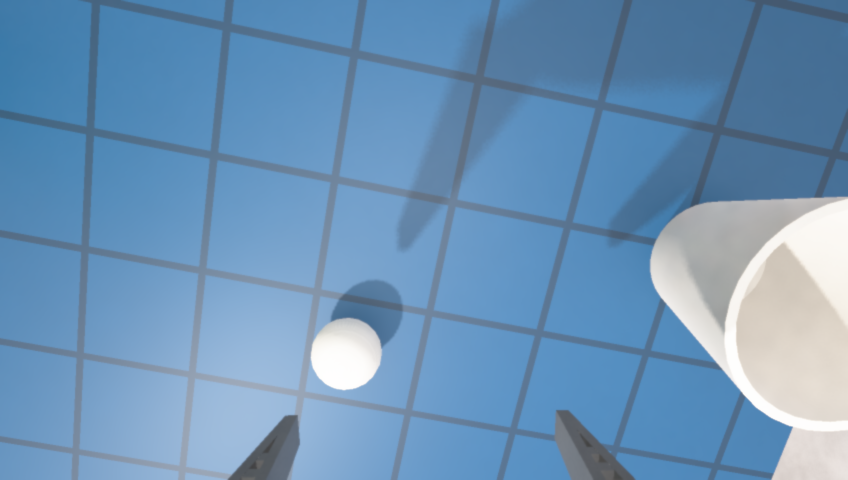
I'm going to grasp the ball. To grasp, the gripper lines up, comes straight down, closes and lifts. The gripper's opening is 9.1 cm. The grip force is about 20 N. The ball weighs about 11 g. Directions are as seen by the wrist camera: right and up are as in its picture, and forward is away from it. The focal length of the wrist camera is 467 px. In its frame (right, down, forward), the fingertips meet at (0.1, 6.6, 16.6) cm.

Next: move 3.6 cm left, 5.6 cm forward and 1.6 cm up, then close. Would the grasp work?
Yes
